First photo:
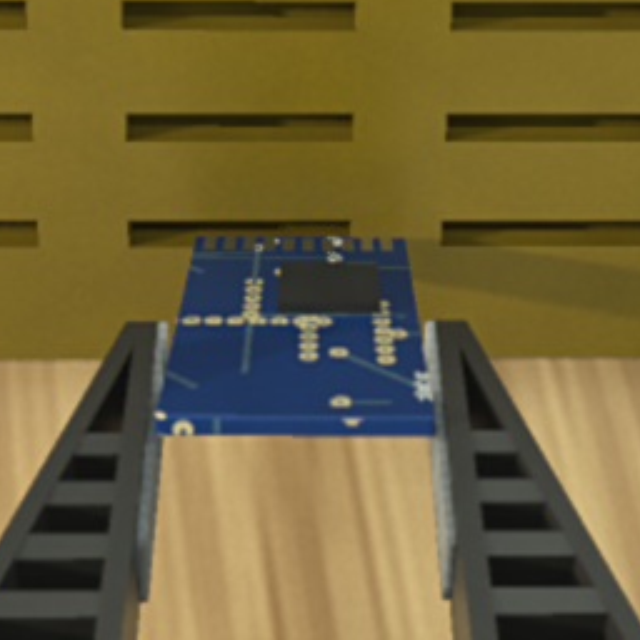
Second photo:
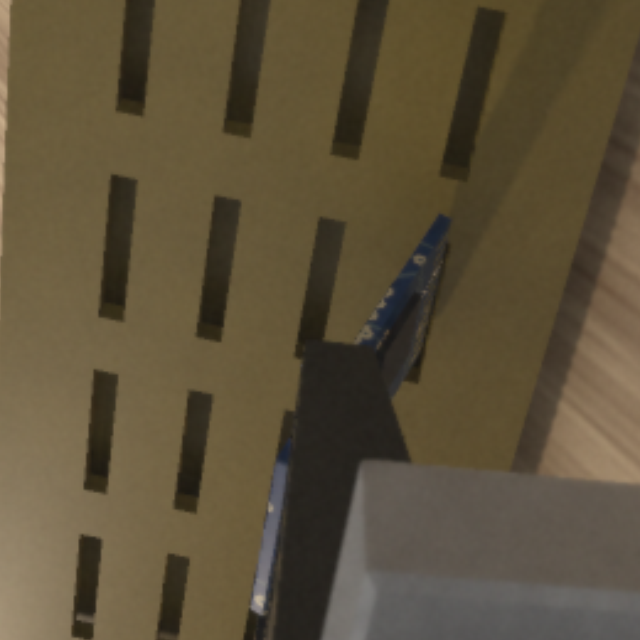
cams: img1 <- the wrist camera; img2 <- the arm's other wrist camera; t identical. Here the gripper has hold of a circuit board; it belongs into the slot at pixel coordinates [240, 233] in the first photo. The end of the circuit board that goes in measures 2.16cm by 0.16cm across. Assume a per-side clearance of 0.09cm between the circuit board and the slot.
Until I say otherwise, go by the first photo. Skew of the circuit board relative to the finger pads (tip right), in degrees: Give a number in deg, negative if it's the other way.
1
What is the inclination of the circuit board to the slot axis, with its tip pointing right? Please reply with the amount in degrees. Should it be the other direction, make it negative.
1
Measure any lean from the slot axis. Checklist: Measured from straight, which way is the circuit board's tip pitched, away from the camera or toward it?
The tip is pitched 19° away from the camera.
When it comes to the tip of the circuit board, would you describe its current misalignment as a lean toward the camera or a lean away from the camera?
Away
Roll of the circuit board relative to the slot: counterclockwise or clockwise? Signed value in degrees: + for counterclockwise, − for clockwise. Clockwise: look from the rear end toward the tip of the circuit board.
0
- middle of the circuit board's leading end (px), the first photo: (300, 243)
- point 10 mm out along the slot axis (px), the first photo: (236, 300)
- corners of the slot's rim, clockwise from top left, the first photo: (127, 220), (352, 220), (351, 247), (128, 247)
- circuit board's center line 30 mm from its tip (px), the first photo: (296, 370)
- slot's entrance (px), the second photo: (421, 313)
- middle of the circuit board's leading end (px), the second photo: (430, 283)
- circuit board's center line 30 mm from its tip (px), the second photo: (317, 464)
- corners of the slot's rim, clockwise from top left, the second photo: (424, 238), (452, 243), (418, 384), (392, 378)
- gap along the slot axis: 1.5 mm
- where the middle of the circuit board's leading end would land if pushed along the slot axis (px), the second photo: (430, 275)
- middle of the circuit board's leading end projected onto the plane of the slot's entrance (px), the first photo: (300, 234)
